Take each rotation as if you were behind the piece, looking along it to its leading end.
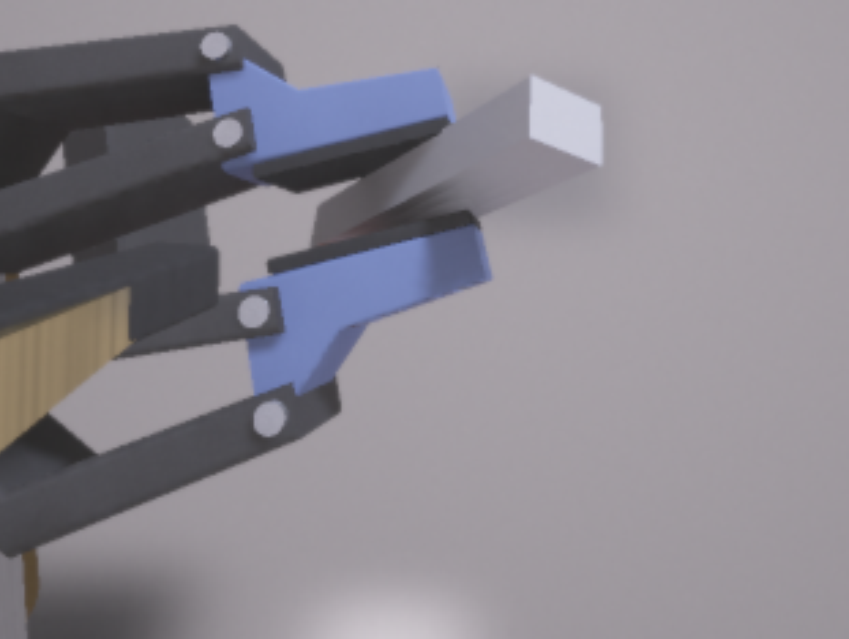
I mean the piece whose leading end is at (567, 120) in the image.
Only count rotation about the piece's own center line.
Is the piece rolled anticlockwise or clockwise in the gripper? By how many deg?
anticlockwise, 22 deg
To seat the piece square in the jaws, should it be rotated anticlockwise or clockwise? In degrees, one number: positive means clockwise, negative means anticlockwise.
22
